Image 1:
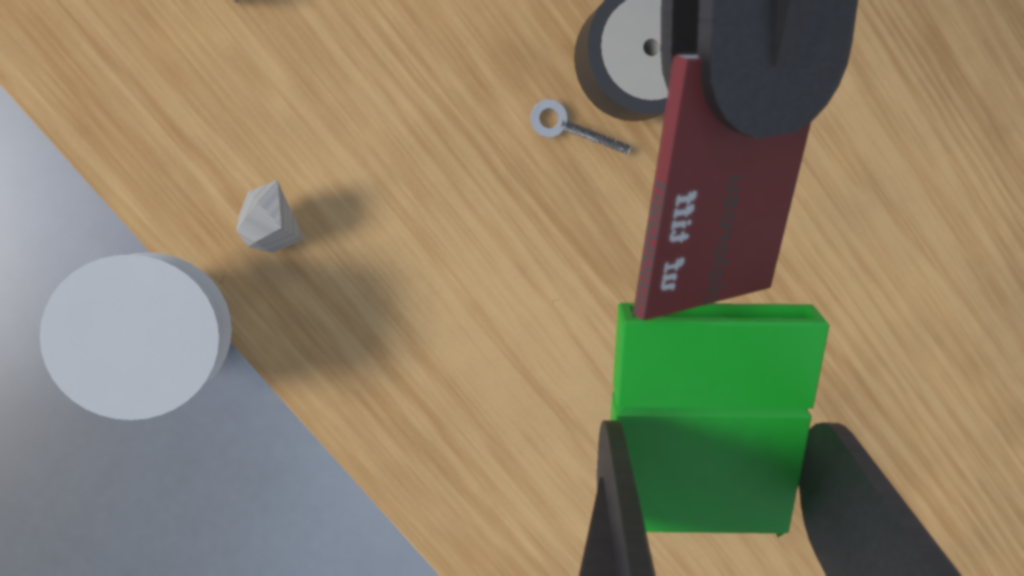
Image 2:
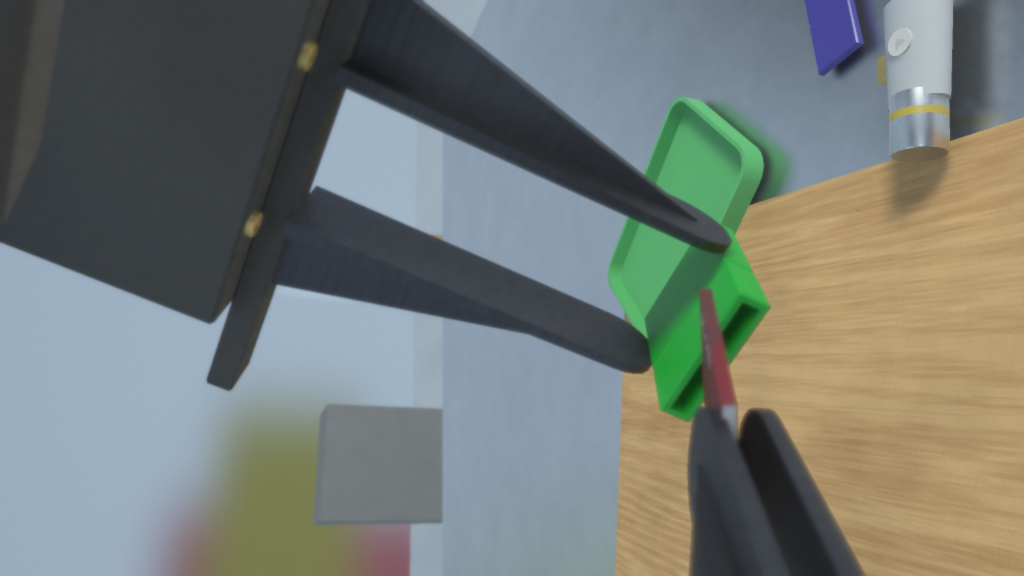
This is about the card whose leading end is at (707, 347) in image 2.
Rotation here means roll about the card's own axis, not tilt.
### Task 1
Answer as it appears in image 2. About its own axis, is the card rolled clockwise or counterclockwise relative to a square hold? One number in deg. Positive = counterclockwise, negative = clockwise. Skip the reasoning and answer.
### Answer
9
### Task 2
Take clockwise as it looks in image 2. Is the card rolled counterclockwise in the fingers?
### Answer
yes
